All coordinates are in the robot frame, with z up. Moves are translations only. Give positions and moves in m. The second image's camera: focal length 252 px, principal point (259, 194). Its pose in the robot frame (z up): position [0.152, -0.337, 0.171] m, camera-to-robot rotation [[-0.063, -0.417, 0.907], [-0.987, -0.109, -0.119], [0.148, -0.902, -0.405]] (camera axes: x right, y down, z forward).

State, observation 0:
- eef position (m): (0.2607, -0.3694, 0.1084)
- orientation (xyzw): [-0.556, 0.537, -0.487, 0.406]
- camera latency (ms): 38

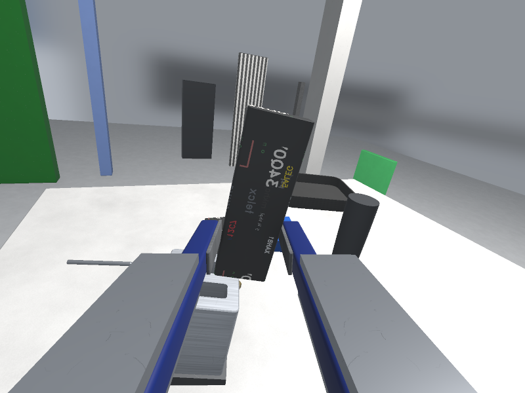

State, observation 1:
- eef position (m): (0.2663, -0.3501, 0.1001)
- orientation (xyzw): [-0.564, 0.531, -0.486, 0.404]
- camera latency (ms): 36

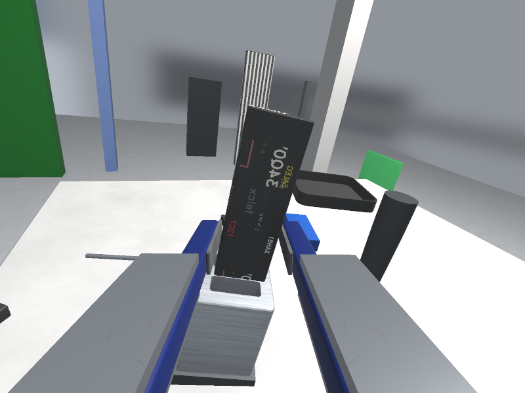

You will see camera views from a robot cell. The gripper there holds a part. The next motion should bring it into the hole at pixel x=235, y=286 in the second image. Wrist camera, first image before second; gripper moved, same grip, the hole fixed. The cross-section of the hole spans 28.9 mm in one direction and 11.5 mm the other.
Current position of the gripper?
(0.2663, -0.3501, 0.1001)

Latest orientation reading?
[-0.564, 0.531, -0.486, 0.404]

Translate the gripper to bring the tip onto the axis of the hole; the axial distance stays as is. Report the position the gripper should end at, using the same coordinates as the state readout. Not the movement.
(0.2664, -0.3499, 0.1001)

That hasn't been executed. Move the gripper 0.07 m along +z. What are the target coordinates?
(0.2663, -0.3501, 0.1701)
